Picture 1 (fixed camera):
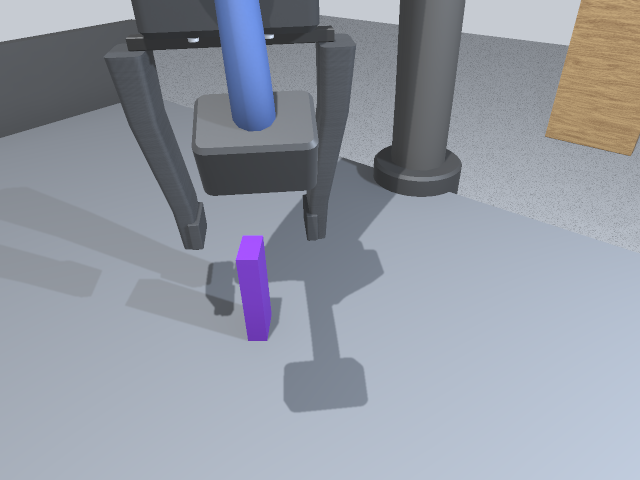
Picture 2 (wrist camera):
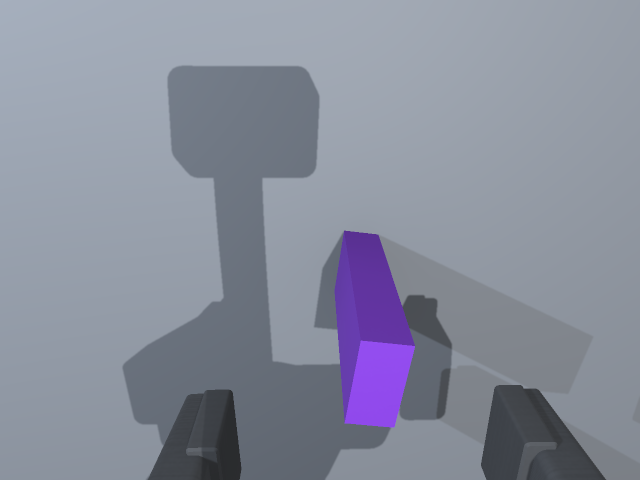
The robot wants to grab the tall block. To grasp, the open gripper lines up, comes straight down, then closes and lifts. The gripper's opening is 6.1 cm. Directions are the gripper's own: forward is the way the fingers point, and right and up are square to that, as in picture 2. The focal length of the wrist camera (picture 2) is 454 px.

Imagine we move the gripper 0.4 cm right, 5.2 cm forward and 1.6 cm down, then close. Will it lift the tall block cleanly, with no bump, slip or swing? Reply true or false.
false

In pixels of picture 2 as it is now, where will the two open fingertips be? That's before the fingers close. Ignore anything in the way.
(274, 351) and (443, 349)

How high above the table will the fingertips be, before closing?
1.8 cm
